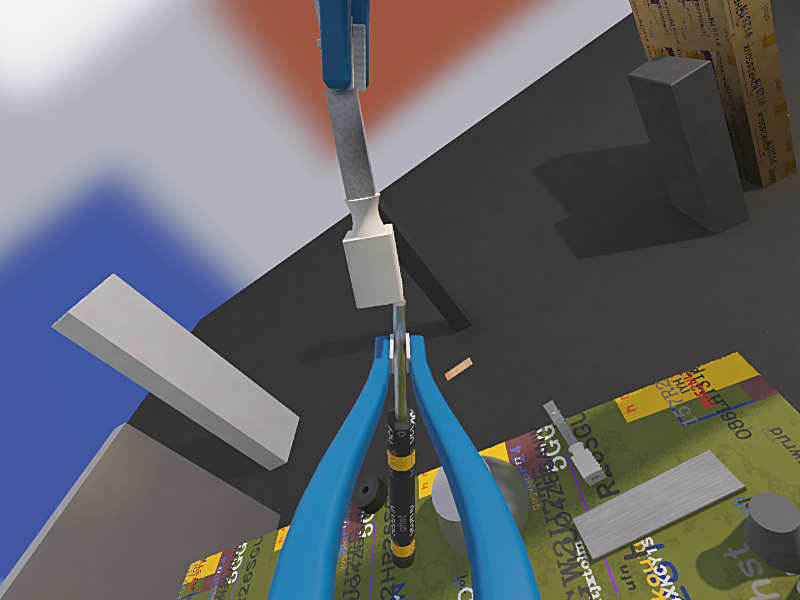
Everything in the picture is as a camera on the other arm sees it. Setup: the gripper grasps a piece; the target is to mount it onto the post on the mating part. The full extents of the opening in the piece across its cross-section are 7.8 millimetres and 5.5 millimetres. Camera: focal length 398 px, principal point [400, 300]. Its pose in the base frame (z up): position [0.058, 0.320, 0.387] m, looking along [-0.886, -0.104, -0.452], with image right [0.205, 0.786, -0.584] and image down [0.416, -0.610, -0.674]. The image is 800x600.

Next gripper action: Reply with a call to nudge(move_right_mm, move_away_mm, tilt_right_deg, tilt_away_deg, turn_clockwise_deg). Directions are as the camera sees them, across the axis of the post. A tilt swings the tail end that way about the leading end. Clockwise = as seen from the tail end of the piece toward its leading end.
nudge(6.7, 7.3, 8, -4, 1)
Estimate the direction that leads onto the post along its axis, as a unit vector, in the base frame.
[0.00, -0.59, -0.81]
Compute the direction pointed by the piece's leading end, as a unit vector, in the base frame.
[0.10, -0.47, -0.87]
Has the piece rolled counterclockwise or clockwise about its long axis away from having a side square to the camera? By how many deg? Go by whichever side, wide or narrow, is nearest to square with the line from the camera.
Clockwise, 5 degrees
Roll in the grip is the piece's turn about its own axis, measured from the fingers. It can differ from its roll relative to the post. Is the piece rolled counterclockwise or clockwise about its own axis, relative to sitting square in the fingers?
Counterclockwise
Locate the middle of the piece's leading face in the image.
[380, 296]
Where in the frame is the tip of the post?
[399, 302]
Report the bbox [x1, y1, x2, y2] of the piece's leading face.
[356, 284, 403, 309]
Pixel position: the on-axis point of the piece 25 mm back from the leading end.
[367, 227]
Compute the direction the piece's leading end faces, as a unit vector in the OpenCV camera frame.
[0.16, 0.92, 0.36]
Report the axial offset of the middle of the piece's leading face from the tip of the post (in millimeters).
6.0 mm
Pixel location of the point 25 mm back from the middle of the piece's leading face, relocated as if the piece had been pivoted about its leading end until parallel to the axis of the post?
[378, 227]
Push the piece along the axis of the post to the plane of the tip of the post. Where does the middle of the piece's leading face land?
[381, 311]
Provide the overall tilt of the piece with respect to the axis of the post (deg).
9 degrees
